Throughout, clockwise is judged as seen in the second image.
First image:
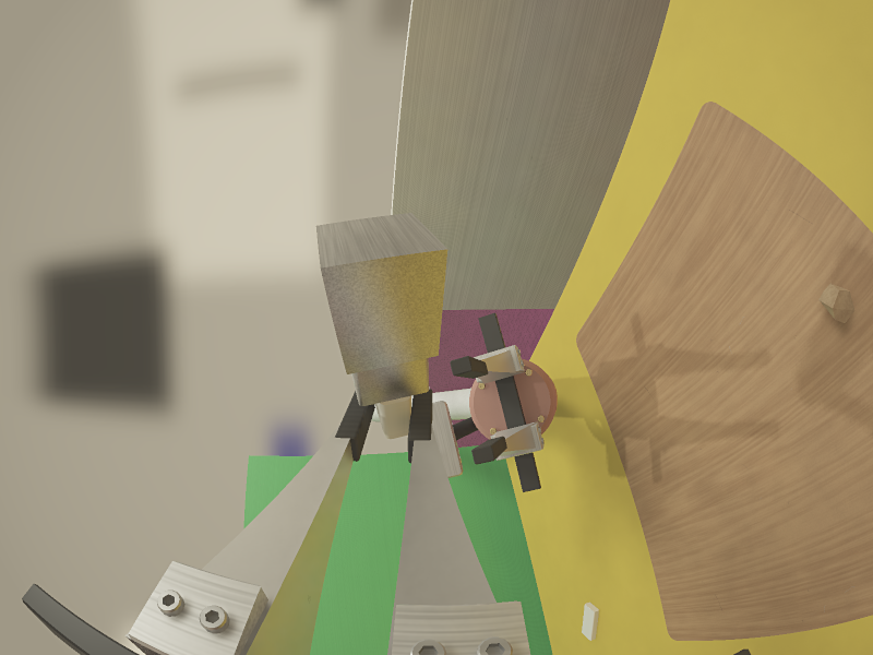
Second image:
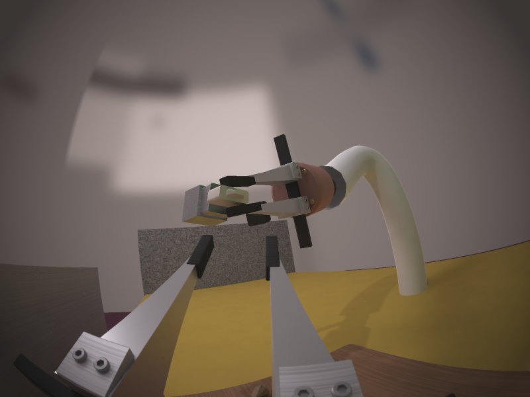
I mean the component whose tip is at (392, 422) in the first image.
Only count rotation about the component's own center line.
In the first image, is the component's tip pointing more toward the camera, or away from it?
Away
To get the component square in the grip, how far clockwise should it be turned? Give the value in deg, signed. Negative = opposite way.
-18.8
